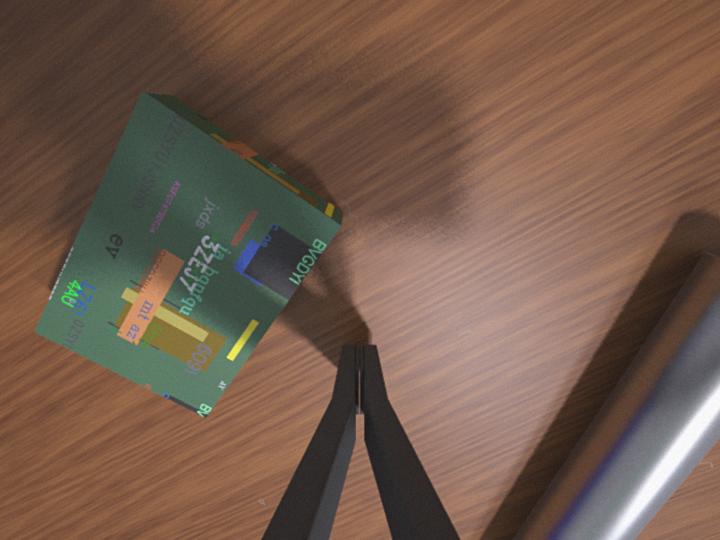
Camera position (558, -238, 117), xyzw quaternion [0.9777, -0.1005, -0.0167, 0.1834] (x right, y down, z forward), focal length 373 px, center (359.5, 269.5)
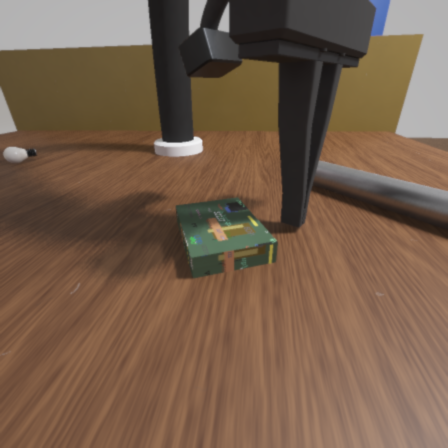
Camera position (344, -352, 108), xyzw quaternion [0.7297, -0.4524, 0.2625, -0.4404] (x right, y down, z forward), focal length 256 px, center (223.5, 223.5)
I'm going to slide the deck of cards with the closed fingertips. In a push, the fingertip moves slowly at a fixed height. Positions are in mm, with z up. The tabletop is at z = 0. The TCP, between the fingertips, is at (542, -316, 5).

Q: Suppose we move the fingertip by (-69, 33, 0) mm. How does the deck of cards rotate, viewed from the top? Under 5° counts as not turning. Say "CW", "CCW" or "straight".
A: CW
